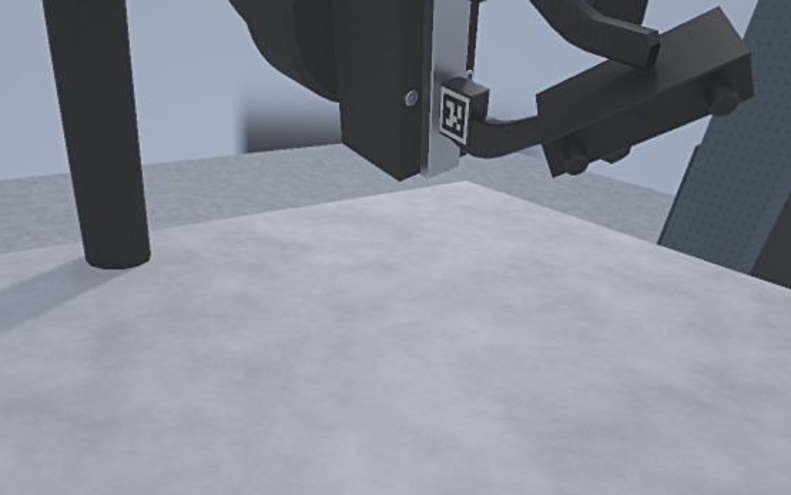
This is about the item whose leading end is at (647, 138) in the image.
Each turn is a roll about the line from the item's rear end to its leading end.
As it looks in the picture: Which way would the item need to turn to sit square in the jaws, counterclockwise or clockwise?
clockwise
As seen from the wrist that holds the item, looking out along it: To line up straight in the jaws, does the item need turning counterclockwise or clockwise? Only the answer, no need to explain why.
counterclockwise
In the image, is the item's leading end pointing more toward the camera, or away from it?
toward
